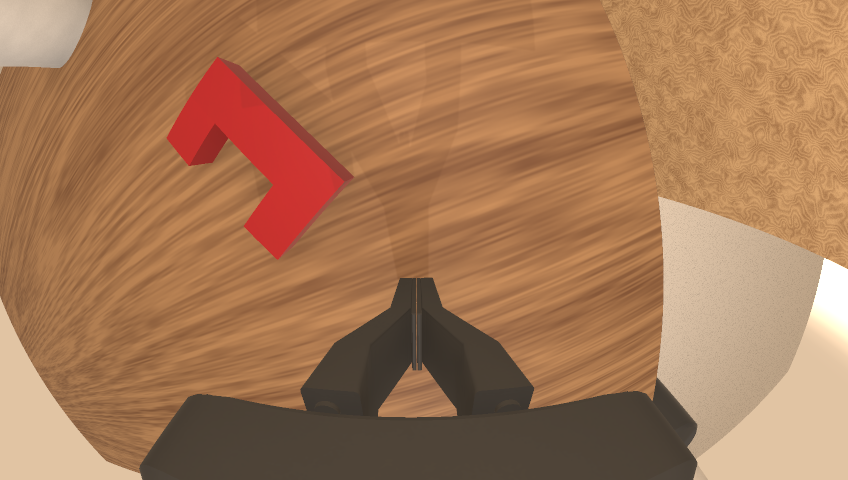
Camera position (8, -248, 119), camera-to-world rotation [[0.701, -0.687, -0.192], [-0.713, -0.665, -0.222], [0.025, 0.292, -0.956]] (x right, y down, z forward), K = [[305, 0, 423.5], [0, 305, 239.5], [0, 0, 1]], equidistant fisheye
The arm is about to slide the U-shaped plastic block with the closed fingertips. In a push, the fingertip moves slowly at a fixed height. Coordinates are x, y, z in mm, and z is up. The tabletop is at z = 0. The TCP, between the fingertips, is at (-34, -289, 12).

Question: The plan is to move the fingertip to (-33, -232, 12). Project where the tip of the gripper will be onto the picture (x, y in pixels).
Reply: (306, 203)

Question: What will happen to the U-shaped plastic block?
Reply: It slides along with almost no turn.

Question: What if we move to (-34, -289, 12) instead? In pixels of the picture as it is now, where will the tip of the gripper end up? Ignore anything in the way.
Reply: (416, 304)
